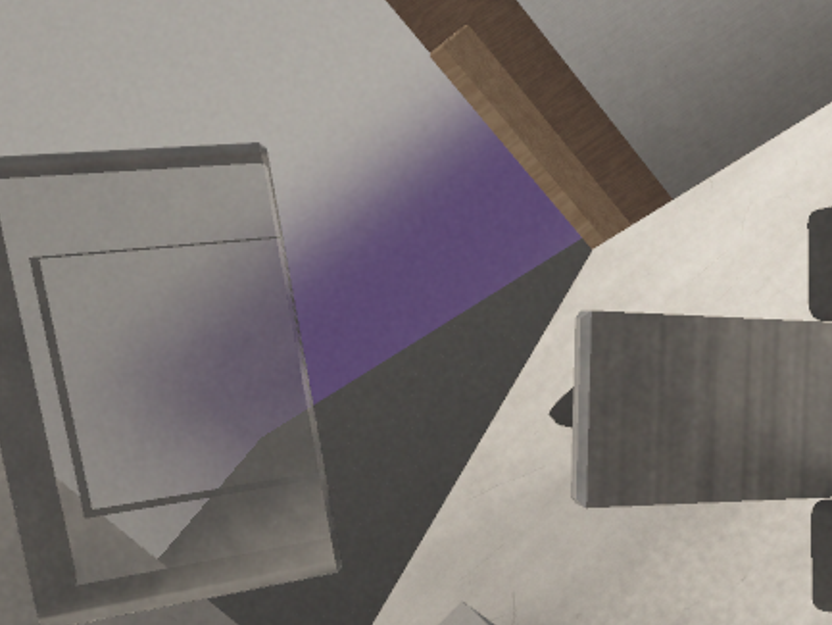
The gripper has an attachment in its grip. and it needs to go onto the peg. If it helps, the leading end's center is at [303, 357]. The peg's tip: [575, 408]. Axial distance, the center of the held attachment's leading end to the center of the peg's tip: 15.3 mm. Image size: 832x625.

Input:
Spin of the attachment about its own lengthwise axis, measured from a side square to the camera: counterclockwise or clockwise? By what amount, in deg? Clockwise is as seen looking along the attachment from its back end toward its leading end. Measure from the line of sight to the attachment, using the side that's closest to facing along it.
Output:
3 deg clockwise
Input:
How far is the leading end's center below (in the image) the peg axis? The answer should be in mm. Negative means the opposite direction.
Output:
-3
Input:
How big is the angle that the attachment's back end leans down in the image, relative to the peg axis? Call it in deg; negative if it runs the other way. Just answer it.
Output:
+9
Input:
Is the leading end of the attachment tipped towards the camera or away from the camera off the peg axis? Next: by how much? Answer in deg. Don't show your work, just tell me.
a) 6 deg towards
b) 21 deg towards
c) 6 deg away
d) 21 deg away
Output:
a
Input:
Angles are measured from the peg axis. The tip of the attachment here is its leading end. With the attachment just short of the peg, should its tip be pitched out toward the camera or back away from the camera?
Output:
Back away from the camera
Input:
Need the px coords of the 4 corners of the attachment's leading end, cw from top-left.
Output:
[265, 139], [344, 574], [334, 534], [266, 162]
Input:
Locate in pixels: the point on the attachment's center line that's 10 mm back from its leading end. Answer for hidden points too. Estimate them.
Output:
[89, 384]
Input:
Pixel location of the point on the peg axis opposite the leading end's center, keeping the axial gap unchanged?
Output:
[303, 407]
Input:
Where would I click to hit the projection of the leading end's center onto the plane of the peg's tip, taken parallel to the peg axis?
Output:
[576, 363]
